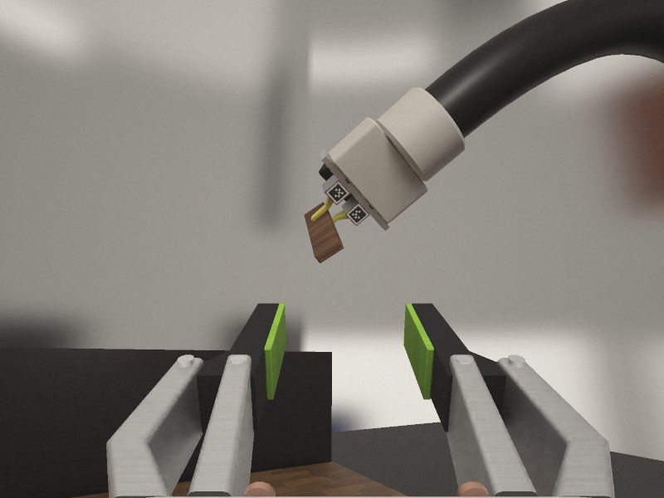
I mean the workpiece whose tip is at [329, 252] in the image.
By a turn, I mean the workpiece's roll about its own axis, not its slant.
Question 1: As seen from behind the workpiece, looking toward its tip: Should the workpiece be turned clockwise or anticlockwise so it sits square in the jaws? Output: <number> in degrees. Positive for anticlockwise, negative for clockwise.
-8.3

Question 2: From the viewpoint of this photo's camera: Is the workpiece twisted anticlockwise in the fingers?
No

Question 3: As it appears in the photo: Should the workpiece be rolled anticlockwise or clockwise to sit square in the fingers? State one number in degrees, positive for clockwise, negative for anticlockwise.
-8.3
